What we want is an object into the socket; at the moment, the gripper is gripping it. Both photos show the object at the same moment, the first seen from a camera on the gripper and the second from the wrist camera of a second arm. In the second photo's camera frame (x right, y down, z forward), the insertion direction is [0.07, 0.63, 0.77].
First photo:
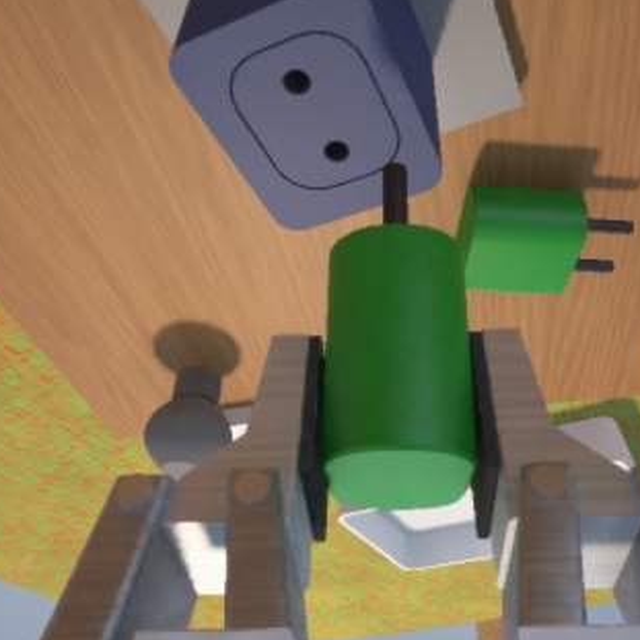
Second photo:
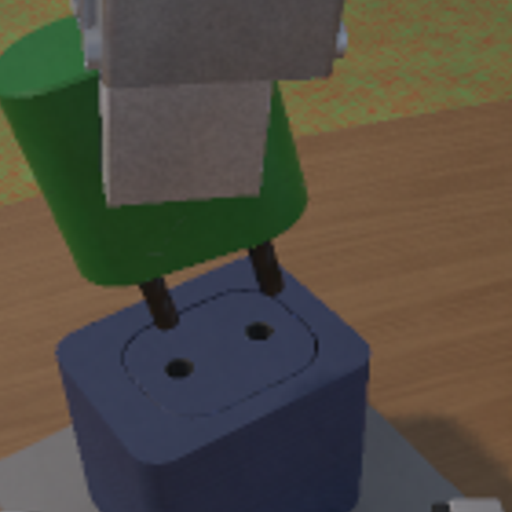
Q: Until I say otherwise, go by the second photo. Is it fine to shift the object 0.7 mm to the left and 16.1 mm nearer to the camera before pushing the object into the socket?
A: Not yet. That move goes the wrong way. Swing the object's tail end 12 degrees to the right, pivoting on its tip. Twist it 22 degrees anticlockwise, as seen from its tail end. Shift the object 0.7 mm to the left and 16.1 mm further from the camera. Then slide it straight in.
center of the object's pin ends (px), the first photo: (394,200)
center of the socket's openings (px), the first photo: (317,118)
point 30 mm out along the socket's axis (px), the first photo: (309,214)
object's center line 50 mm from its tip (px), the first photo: (397,453)
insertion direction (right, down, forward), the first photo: [0.01, -0.78, 0.63]
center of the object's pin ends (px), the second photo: (220,306)
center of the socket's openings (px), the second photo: (219,349)
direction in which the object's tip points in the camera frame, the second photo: [0.27, 0.59, 0.76]
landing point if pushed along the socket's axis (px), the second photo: (227,406)
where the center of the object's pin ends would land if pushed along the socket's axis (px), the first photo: (392,122)
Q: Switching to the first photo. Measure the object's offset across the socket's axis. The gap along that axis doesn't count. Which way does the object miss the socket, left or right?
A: right
